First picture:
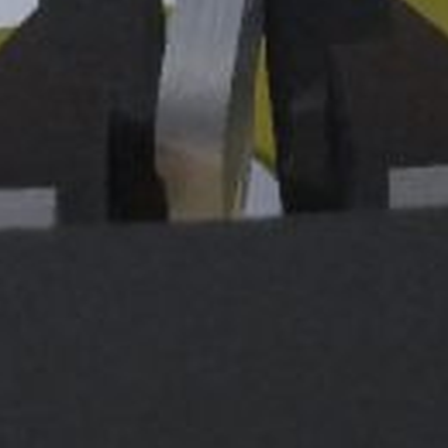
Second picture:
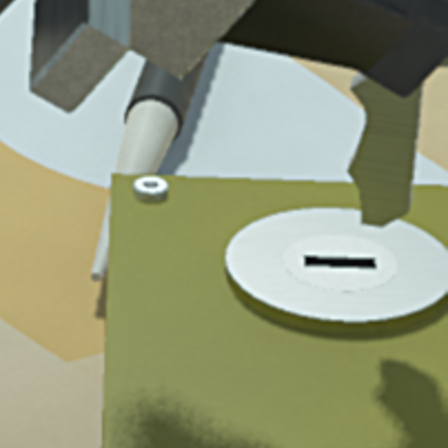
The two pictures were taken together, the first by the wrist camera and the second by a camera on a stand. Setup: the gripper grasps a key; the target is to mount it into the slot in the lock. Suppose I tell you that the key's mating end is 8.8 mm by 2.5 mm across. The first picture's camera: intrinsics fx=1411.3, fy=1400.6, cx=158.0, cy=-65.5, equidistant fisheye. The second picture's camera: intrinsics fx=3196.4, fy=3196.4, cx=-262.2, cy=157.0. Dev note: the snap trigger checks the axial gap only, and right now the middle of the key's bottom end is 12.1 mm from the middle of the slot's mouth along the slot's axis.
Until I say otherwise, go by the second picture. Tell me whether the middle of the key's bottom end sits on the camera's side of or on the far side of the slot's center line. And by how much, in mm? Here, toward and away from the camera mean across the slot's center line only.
camera's side, 10 mm

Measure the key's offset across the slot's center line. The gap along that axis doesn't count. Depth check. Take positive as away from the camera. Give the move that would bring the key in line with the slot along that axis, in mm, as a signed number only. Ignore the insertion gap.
+10

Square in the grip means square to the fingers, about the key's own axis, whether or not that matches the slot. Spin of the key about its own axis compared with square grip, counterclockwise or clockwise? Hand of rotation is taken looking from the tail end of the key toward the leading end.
clockwise

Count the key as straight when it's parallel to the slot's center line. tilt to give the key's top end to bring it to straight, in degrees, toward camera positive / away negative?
-11°

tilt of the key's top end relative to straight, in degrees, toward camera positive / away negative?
+11°

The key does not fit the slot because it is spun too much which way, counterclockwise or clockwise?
clockwise

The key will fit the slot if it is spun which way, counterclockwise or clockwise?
counterclockwise

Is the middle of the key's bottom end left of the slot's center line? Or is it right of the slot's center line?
right

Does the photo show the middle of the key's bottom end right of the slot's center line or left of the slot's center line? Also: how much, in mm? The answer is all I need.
right, 4 mm
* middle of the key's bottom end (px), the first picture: (231, 200)
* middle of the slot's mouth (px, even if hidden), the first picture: (151, 275)
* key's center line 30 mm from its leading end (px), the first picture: (226, 70)
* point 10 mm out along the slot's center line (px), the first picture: (122, 249)
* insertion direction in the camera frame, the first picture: [0.25, 0.44, 0.86]
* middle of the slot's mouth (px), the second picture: (339, 262)
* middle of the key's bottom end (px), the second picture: (373, 220)
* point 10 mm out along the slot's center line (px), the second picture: (344, 195)
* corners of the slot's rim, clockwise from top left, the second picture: (303, 255), (375, 258), (377, 269), (303, 267)
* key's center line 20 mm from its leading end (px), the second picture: (385, 94)
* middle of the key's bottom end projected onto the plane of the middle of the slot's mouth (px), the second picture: (366, 303)
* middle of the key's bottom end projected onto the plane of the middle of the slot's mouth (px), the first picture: (258, 235)
